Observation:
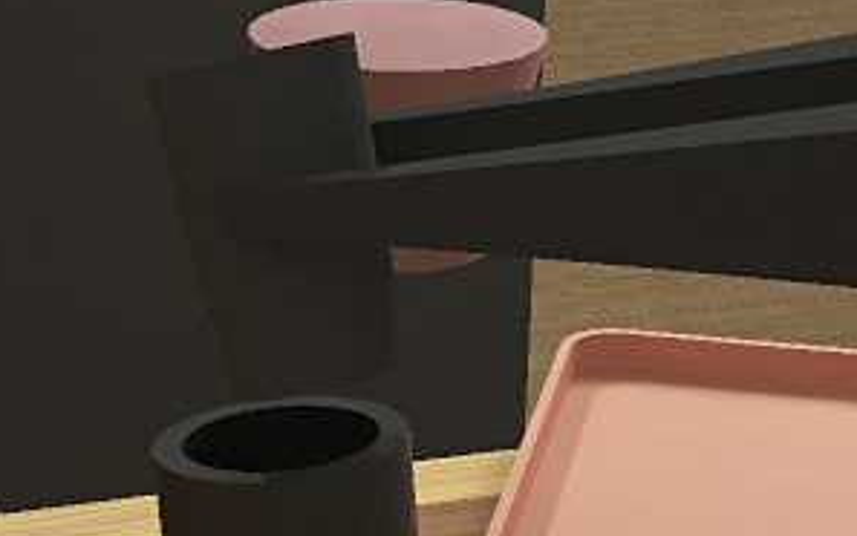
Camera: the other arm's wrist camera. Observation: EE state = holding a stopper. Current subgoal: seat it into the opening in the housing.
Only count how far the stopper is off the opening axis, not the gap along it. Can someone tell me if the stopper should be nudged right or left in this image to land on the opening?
It should be nudged left.

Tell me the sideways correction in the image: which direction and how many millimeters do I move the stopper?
Left, 5.9 mm

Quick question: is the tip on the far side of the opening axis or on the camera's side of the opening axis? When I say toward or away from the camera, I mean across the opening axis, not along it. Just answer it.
Camera's side

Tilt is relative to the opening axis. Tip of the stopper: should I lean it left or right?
Left.

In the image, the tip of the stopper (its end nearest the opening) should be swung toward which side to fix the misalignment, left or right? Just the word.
left

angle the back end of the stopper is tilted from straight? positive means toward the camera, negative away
-11°

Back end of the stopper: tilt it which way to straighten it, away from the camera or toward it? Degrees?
Toward the camera, 11°
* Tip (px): [320, 380]
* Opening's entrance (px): [280, 437]
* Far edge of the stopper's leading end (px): [320, 370]
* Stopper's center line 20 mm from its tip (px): [287, 230]
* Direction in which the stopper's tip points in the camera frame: [0.22, 0.96, 0.15]
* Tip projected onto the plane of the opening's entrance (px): [326, 447]
